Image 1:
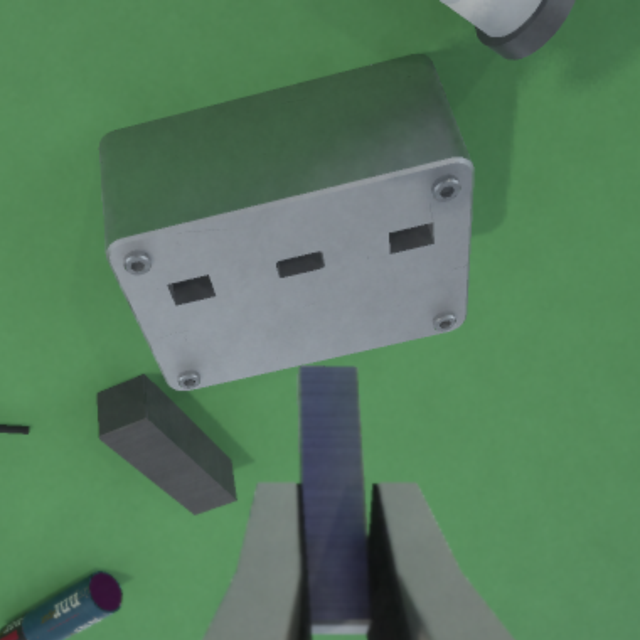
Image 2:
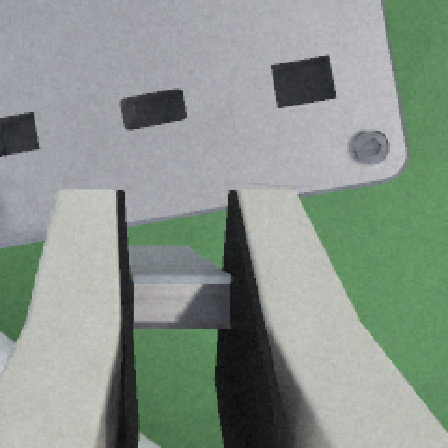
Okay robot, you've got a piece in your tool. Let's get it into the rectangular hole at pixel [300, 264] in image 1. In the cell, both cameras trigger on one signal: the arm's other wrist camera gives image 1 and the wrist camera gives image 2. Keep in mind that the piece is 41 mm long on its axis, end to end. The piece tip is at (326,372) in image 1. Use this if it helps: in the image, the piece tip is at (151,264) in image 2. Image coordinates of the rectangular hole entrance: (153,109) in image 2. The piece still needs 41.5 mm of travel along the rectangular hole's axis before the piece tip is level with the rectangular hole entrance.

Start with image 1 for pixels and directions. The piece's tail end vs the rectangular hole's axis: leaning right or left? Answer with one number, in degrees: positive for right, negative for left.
-8
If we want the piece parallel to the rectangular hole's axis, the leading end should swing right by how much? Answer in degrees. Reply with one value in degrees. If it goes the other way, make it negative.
-8
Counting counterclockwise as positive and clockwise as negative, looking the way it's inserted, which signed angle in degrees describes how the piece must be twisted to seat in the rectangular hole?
10°
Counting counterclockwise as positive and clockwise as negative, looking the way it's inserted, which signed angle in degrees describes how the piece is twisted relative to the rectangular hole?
-10°
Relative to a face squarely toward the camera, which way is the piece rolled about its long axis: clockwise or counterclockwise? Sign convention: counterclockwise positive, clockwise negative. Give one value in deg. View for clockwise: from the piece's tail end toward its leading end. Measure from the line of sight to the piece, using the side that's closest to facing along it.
-5
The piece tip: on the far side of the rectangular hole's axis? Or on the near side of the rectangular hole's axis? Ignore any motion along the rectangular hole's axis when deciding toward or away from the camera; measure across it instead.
near side
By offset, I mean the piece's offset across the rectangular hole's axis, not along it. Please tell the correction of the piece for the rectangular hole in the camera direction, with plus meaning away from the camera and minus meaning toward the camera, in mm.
+20 mm
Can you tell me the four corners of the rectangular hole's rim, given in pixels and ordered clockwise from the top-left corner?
(275,261), (322,250), (325,267), (279,278)
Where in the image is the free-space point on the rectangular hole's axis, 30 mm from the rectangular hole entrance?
(327,386)
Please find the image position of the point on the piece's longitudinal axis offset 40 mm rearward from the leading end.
(336,621)
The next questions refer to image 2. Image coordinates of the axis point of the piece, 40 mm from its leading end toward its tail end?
(180,301)
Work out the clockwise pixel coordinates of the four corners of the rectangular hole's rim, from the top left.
(119,98), (181,87), (187,119), (124,130)
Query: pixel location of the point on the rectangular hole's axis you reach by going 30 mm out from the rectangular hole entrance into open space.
(133,99)
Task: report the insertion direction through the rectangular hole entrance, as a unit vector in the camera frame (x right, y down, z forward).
[0.15, -0.04, 0.99]
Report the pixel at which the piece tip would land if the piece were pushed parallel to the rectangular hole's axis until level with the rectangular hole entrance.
(175,240)
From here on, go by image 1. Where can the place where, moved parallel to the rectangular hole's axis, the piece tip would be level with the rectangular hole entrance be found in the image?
(285,186)
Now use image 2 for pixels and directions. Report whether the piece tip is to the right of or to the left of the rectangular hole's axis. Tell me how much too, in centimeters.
right, 0.3 cm
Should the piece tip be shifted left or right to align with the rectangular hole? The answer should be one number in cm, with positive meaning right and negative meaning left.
-0.3
